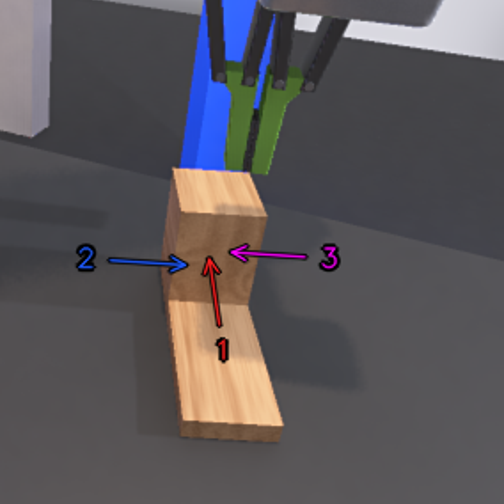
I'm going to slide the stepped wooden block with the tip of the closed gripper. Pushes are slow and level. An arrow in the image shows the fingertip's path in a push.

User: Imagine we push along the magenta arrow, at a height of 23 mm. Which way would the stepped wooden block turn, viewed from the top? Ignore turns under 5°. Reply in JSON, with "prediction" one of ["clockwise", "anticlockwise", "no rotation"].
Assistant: {"prediction": "anticlockwise"}
